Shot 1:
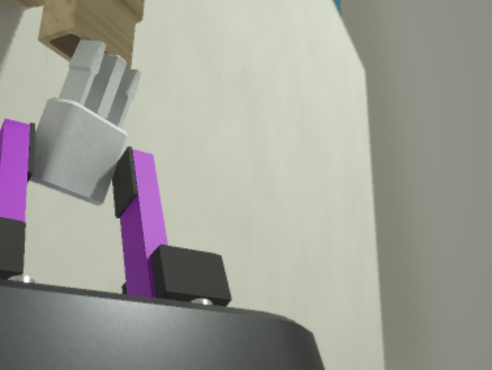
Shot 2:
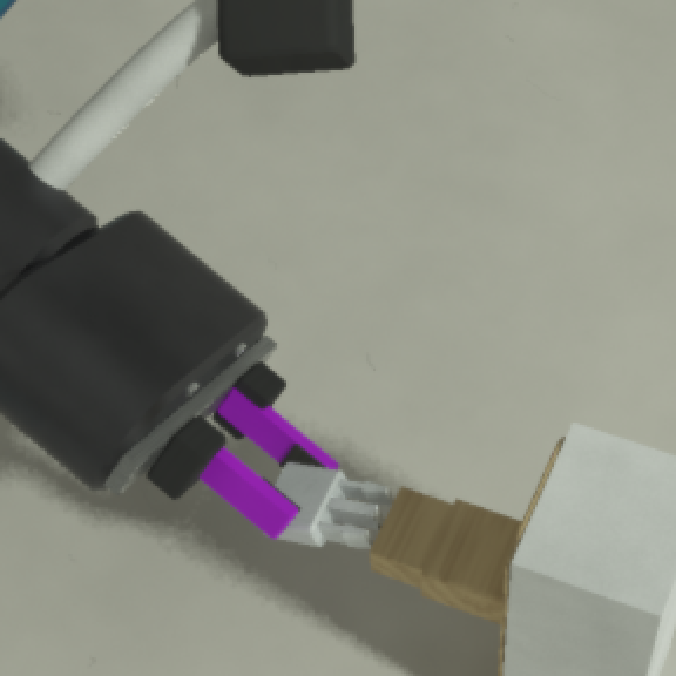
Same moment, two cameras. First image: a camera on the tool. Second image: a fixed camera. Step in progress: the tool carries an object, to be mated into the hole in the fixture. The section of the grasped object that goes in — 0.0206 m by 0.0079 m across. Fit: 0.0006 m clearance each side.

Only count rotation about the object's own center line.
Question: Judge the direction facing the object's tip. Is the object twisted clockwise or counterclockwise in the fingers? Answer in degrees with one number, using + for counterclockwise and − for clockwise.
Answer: 30
